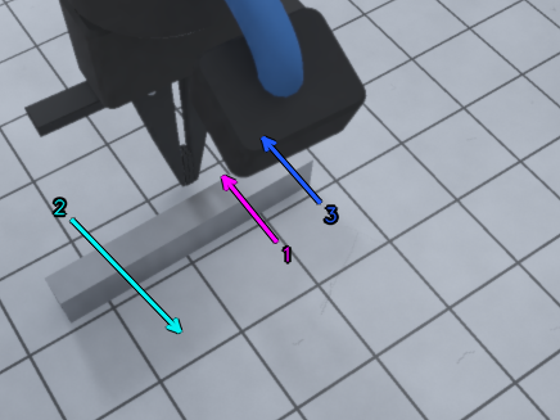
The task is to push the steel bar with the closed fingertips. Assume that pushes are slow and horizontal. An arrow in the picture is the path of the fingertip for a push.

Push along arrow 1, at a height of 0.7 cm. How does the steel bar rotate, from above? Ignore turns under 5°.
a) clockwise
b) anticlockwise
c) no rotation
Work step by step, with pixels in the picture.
The push goes from [275, 241] to [223, 177].
In the picture, it goes mostly up.
The center of mass is at [186, 228]. Projected to the push's height, it's at [187, 232].
The push's line passes right of the center of mass.
Pushing up, right of the center of mass, turns it counterclockwise.
Answer: b
